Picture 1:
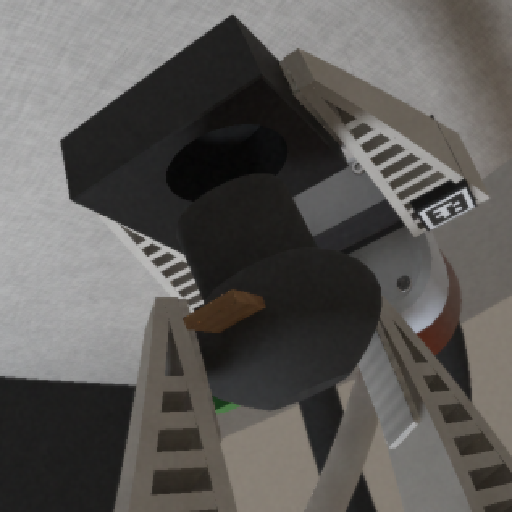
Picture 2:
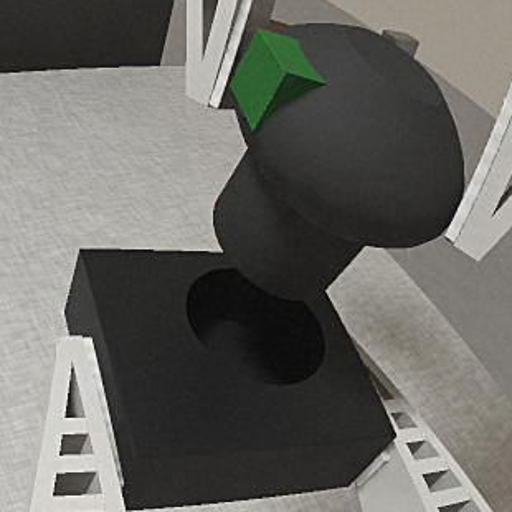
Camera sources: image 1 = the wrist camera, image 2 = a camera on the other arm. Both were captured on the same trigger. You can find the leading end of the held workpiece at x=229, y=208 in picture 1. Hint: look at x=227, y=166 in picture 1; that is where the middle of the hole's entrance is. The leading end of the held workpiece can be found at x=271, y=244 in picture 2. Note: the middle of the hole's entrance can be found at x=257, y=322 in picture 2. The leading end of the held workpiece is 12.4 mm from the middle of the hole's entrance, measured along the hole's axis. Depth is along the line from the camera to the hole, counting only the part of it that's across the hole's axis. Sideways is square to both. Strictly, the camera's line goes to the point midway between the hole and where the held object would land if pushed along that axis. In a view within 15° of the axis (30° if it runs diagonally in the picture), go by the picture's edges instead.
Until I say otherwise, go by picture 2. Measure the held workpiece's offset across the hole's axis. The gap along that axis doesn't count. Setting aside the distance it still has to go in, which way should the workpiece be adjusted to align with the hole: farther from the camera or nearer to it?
Nearer
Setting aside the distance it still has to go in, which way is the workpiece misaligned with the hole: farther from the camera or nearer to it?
Farther
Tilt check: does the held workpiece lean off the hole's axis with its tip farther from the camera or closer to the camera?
Farther
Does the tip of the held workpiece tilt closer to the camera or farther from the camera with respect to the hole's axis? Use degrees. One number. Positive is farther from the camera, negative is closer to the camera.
4
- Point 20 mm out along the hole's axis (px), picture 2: x=303, y=231
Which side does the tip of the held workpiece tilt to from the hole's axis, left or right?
Left
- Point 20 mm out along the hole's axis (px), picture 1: x=254, y=251
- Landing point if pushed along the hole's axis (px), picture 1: x=213, y=156
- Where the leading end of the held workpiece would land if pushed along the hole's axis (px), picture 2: x=246, y=297
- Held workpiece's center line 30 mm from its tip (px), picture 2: x=369, y=105
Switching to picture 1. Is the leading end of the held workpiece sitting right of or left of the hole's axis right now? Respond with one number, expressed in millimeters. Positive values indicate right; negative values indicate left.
-2.2
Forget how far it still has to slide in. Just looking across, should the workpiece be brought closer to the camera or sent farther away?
farther away
